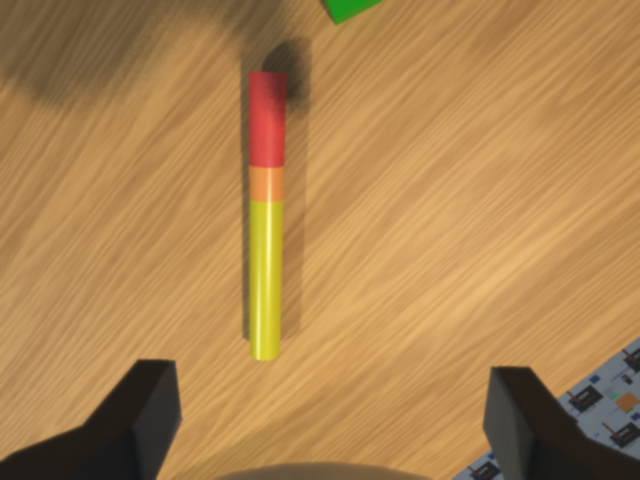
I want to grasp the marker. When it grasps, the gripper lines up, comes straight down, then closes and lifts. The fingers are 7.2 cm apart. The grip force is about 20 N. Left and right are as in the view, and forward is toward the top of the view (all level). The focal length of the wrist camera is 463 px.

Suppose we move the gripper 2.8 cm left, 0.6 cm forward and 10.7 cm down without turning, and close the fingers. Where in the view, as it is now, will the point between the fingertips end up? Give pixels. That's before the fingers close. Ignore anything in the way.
(271, 228)

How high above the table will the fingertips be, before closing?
2.3 cm

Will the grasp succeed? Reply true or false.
false

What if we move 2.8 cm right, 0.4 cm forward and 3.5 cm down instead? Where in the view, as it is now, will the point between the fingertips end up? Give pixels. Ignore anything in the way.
(423, 308)

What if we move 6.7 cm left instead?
(50, 388)

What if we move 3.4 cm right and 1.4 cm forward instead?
(483, 342)

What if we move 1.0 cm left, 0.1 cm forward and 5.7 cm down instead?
(302, 285)

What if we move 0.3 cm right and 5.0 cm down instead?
(342, 298)

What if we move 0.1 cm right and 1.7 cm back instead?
(335, 450)

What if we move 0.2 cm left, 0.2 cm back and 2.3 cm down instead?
(324, 347)
